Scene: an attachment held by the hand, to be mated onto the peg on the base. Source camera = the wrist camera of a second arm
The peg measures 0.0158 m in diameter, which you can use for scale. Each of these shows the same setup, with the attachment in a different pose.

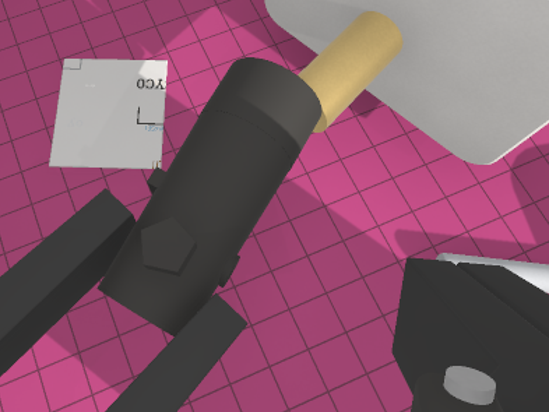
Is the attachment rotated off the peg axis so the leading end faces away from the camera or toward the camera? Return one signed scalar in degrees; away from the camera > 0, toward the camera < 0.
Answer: 0.1
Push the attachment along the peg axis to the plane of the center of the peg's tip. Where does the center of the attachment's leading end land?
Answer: (282, 84)
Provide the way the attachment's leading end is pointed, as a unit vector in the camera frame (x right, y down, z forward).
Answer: [0.51, -0.83, 0.23]

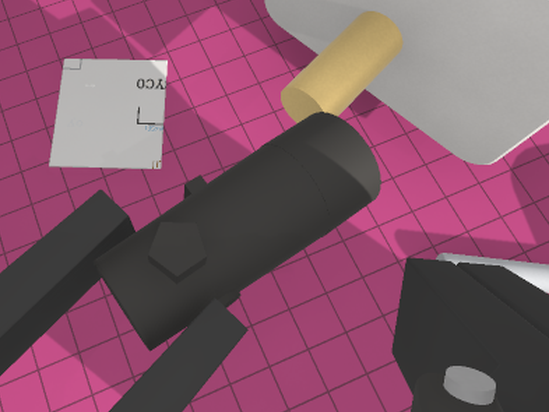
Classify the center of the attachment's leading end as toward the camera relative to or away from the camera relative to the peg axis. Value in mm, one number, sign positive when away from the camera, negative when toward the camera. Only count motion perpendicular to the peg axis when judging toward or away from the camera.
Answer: -2.8
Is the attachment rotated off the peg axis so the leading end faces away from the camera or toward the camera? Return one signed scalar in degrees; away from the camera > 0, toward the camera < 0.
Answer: 3.1
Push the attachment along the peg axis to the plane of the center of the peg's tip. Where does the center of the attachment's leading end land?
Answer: (351, 146)
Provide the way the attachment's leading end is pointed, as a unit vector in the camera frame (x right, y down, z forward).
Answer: [0.81, -0.52, 0.27]

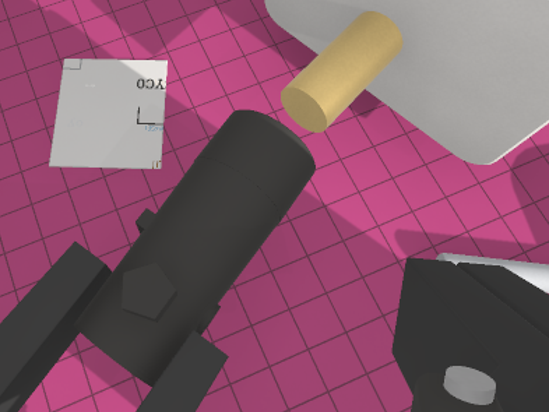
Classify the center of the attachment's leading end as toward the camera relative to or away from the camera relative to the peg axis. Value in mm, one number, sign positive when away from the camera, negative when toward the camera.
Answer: 2.4
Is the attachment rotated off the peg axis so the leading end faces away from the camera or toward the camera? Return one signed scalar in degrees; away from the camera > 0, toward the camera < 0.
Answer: 2.1
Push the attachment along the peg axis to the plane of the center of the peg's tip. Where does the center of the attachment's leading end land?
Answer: (301, 114)
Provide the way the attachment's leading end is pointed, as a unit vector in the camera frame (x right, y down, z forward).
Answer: [0.59, -0.76, 0.28]
